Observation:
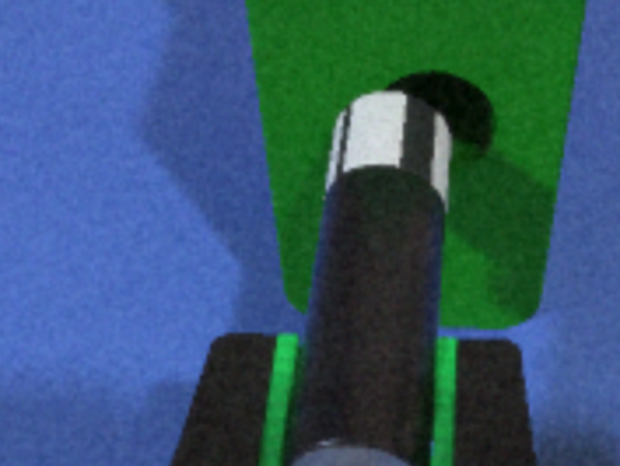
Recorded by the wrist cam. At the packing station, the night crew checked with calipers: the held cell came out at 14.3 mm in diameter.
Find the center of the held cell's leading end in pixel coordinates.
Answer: (392, 137)
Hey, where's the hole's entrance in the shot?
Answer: (433, 125)
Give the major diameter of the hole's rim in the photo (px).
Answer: 126
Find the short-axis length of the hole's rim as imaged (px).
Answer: 103
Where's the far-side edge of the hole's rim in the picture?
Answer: (429, 175)
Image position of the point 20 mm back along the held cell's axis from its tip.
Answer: (380, 256)
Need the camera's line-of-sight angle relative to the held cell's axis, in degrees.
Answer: 41
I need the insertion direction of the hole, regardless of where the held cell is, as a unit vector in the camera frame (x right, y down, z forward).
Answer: [0.00, -0.81, 0.59]
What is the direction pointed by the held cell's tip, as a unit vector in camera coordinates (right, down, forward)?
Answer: [0.03, -0.83, 0.55]
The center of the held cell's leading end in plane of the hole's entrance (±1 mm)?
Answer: Yes
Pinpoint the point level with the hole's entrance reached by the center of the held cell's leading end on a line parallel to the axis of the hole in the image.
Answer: (393, 135)
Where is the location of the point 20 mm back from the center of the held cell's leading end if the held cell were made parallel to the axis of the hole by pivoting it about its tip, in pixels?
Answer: (383, 251)
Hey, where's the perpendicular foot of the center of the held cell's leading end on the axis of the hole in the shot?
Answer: (433, 127)
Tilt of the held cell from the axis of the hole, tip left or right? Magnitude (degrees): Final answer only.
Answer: 1 degree right
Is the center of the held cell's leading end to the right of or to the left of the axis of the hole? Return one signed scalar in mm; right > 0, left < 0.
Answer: -5.0
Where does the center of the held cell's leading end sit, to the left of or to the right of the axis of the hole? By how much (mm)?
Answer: 5.0 mm left
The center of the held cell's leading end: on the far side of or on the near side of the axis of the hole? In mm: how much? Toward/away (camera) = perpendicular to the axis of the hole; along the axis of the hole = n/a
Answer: 2.0 mm to the far side
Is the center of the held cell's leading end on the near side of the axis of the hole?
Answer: No
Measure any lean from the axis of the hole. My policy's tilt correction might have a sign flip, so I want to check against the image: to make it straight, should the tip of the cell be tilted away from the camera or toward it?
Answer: The tip should be tilted away from the camera.
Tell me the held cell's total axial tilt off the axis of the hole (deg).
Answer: 3
